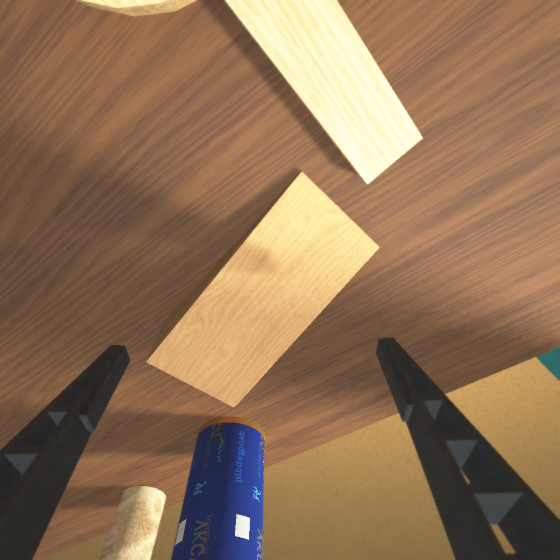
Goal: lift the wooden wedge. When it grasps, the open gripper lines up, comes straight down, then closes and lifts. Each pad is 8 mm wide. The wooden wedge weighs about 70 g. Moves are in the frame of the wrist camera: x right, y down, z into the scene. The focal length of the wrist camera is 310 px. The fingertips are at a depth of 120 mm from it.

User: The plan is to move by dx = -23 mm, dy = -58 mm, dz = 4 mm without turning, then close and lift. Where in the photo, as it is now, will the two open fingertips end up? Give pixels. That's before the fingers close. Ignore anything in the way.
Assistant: (76, 204) and (316, 199)

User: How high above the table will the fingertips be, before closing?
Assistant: 22 mm

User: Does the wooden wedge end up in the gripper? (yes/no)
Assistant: no
